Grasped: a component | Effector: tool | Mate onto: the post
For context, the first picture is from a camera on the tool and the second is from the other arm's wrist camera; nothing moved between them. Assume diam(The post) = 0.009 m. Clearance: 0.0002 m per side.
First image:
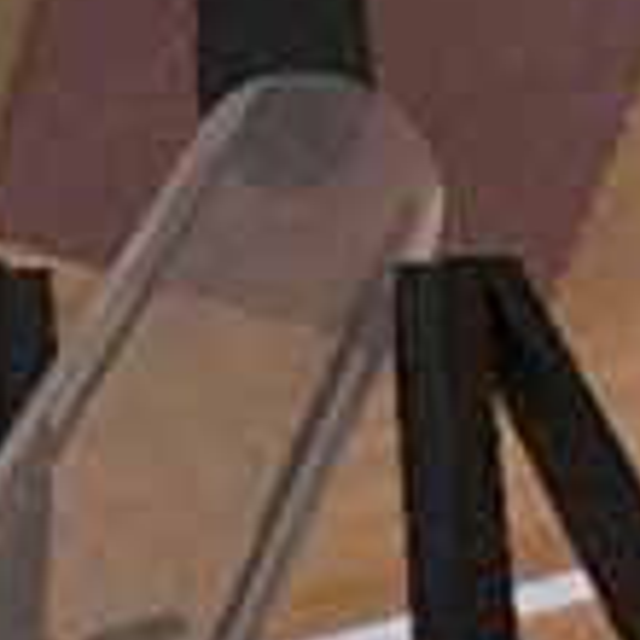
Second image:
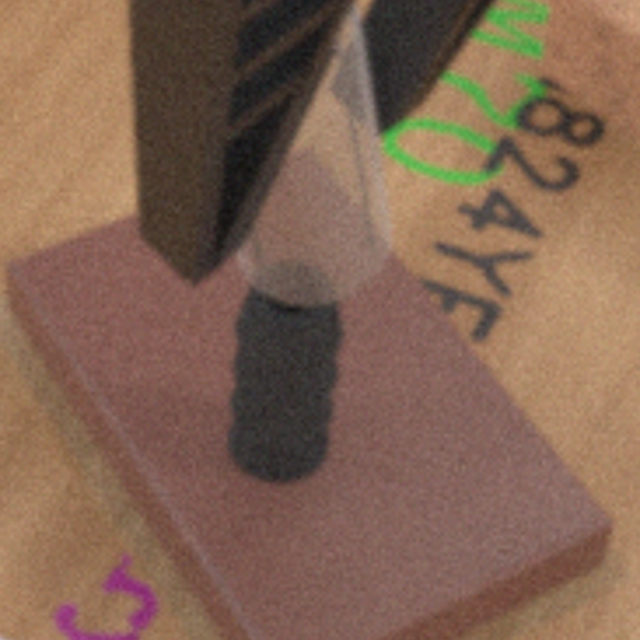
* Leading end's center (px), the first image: (314, 192)
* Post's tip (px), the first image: (287, 126)
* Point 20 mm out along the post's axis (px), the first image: (297, 323)
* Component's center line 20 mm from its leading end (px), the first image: (216, 382)
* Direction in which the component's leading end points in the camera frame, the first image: [0.21, -0.47, 0.86]
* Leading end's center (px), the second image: (314, 240)
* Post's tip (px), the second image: (292, 293)
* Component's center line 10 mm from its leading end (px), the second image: (298, 166)
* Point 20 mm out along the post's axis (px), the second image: (310, 114)
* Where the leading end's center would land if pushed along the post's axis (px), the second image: (308, 289)
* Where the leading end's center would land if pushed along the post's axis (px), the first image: (311, 138)

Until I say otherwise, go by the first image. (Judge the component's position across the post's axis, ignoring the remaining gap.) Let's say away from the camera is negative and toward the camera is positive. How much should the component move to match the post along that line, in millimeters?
+0.7 mm

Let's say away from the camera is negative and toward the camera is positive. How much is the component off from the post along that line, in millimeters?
-0.7 mm

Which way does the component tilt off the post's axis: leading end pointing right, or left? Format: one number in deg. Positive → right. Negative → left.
13

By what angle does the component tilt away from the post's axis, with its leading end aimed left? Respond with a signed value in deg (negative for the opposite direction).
-13

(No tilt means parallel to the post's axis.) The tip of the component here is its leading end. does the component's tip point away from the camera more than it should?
yes

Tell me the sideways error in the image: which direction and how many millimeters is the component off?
Right, 1.1 mm

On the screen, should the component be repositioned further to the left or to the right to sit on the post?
It should be repositioned further to the left.
